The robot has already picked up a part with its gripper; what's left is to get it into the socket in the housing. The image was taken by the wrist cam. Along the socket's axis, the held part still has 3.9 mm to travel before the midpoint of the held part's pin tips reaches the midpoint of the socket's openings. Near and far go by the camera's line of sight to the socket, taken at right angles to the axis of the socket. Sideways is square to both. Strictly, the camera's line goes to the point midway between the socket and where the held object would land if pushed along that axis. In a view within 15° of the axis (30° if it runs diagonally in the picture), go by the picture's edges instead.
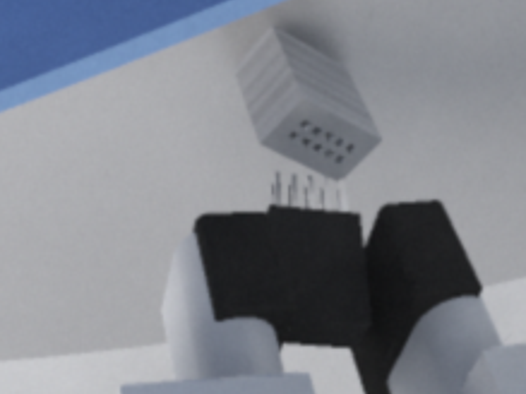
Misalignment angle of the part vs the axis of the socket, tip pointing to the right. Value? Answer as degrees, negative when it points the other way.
12
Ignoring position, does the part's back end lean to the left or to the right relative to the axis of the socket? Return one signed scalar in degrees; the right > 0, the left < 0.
-12
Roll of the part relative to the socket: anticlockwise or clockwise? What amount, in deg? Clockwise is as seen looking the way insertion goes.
Anticlockwise, 30 degrees
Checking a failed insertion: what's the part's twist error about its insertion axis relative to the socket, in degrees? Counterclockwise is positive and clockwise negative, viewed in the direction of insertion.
30°
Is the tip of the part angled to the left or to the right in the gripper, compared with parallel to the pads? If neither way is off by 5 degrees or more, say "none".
Right
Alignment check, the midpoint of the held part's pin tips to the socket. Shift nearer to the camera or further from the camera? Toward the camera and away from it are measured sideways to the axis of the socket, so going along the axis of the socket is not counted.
Nearer
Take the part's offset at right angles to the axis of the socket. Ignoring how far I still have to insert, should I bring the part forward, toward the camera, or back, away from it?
I should bring it forward.
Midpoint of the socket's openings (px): x=322, y=142
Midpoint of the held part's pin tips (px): x=307, y=182
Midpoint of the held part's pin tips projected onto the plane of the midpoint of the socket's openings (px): x=301, y=165
